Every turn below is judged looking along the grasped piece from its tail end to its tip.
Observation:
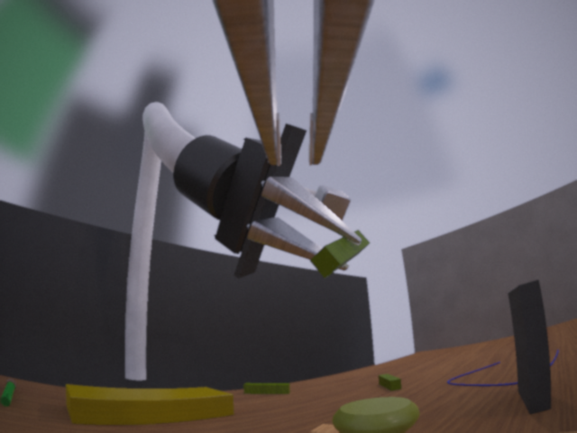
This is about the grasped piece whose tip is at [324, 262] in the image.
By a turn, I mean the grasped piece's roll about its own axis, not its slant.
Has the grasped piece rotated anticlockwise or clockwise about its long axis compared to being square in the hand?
Anticlockwise
